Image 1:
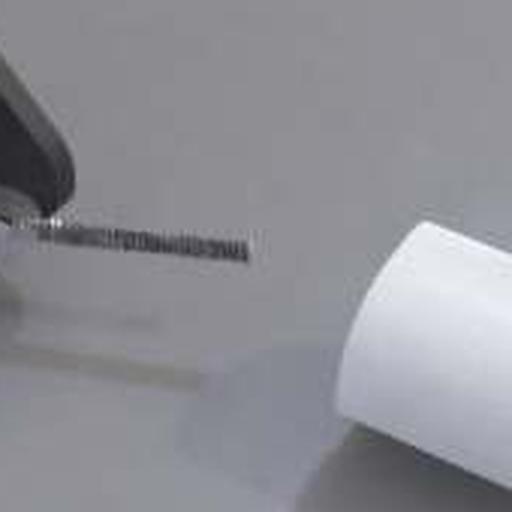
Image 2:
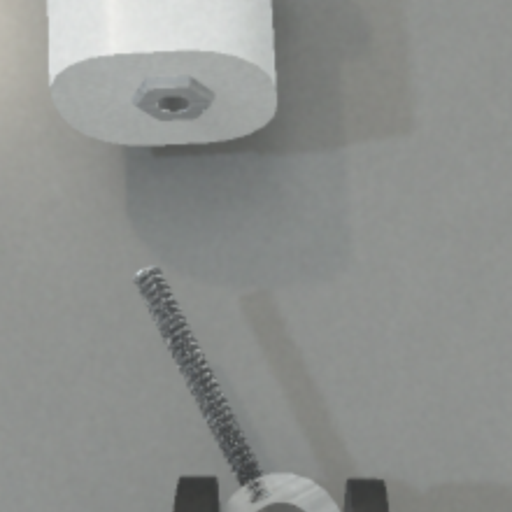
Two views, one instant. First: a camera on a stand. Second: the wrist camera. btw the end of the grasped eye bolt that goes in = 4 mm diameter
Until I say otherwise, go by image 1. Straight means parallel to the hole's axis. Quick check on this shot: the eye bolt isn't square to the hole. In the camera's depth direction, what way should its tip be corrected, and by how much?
Toward the camera, 17.2°

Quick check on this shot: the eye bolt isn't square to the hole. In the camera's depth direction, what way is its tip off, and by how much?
Away from the camera, 17.2°

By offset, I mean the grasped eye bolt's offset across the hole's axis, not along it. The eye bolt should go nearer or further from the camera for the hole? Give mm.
Nearer, 6.2 mm.

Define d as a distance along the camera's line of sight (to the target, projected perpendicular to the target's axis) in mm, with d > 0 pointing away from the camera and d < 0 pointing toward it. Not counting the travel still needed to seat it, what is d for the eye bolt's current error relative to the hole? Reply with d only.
6.2

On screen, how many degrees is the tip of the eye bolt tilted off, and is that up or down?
17.1°, up

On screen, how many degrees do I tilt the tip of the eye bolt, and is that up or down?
17.1°, down

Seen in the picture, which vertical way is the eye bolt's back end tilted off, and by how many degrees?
Down, 17.1°
